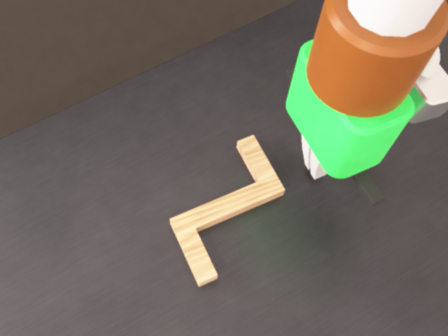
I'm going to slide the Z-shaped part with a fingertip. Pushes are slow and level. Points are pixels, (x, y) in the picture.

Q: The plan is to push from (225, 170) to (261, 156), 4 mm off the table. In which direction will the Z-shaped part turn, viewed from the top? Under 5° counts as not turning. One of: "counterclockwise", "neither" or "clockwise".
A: clockwise
